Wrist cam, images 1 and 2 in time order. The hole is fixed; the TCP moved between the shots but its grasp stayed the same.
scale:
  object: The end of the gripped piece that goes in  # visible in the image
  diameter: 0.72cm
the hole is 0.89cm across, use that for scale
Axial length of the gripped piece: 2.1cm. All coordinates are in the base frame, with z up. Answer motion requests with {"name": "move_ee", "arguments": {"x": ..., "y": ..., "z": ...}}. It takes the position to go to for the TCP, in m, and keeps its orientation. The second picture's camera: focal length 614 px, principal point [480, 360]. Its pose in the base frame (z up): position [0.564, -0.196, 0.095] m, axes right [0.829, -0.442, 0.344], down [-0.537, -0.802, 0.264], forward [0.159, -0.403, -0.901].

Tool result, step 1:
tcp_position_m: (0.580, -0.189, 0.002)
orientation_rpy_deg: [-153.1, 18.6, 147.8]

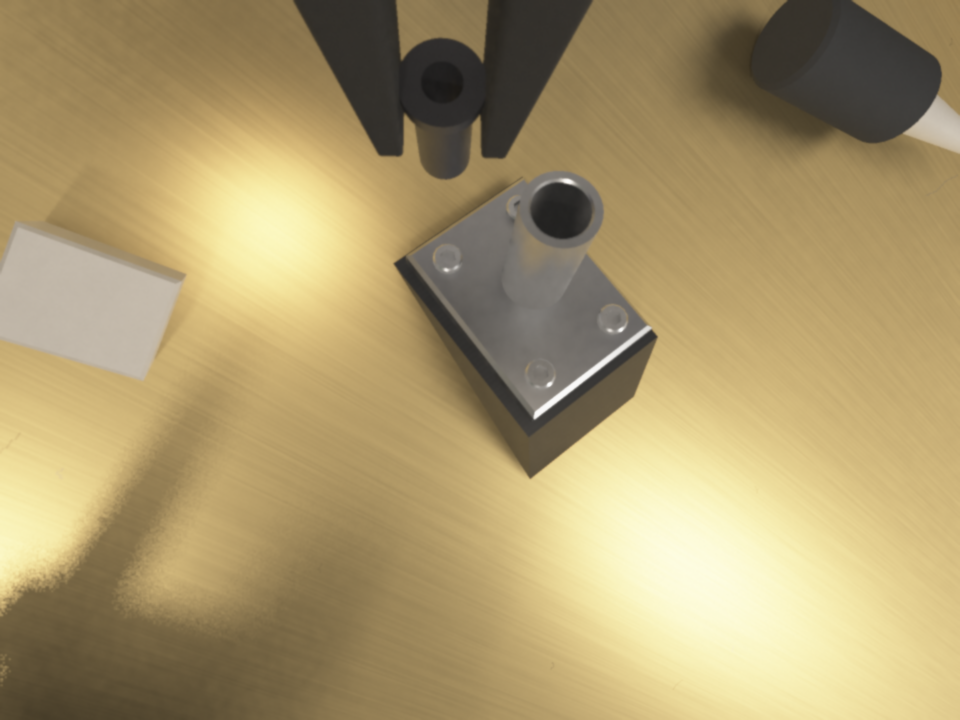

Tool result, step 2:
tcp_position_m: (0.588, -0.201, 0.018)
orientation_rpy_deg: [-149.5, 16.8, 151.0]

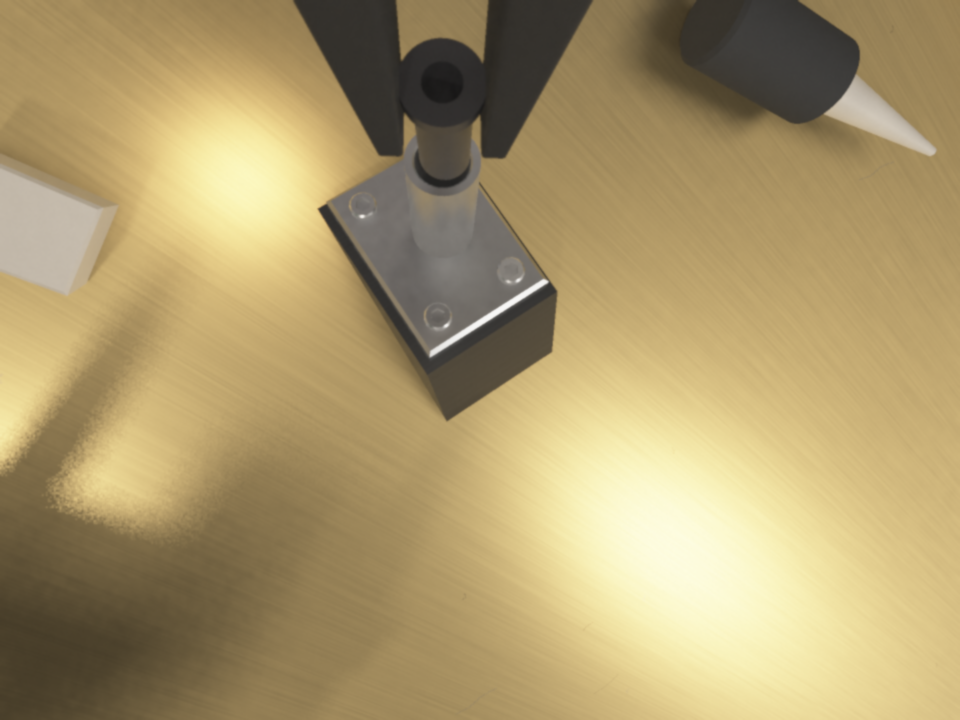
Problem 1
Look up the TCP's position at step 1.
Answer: (0.580, -0.189, 0.002)
